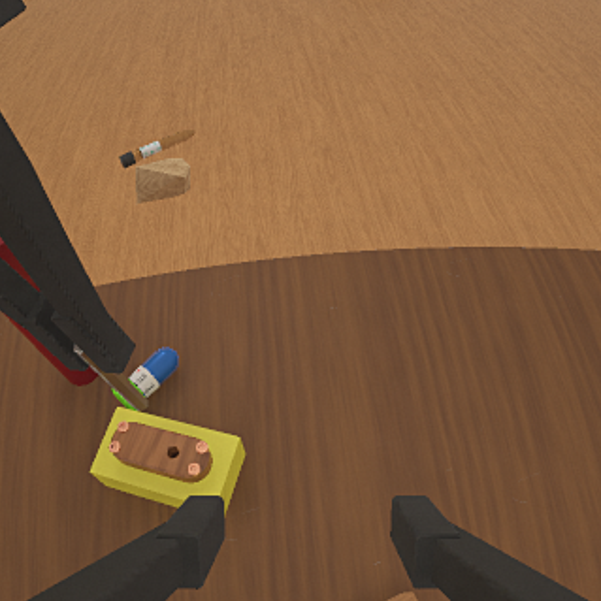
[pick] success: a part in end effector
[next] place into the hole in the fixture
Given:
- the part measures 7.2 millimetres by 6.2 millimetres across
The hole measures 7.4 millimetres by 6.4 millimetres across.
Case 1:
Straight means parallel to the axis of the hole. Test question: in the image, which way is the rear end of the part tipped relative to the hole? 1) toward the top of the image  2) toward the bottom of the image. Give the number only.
2
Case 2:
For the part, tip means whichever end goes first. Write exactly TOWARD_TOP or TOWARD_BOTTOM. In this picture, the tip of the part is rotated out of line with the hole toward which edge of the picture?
TOWARD_TOP
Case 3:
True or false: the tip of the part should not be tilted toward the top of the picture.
True
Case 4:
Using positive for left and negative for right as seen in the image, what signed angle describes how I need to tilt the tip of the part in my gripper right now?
5°
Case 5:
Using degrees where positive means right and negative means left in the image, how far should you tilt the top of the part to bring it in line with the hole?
5°
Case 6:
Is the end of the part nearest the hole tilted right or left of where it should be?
right
